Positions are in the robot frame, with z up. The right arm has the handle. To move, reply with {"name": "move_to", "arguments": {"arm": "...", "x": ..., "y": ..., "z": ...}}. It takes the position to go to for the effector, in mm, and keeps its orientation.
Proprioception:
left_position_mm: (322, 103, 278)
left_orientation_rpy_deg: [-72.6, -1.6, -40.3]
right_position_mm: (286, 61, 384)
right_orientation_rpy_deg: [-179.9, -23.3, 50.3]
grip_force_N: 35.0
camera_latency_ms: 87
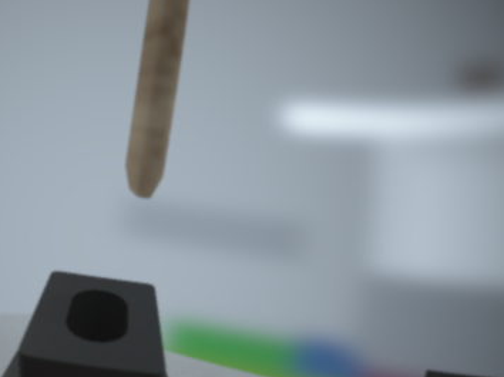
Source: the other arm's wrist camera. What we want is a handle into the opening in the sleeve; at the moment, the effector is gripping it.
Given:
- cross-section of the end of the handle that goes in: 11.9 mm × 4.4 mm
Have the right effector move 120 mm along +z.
{"name": "move_to", "arguments": {"arm": "right", "x": 286, "y": 61, "z": 504}}
